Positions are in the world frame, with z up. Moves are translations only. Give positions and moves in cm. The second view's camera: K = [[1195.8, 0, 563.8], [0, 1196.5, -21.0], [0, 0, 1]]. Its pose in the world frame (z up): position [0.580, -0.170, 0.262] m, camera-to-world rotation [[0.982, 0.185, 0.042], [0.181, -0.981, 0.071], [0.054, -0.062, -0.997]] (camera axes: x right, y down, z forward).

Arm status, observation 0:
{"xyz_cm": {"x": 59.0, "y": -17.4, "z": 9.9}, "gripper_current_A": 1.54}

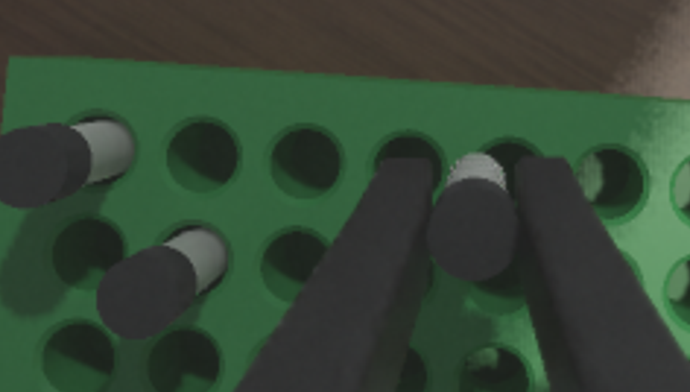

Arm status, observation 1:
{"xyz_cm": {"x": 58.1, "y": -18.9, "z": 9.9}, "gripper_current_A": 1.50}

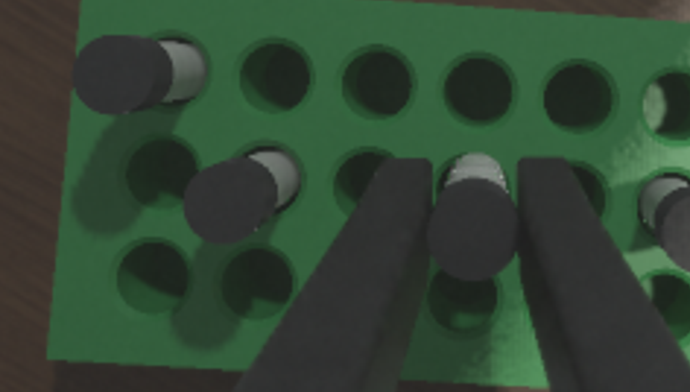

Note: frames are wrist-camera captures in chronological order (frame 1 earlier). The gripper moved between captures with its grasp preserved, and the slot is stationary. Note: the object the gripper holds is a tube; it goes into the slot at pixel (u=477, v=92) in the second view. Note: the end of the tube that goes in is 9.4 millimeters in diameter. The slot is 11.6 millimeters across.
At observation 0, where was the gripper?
{"x": 59.0, "y": -17.4, "z": 9.9}

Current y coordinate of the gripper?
-18.9
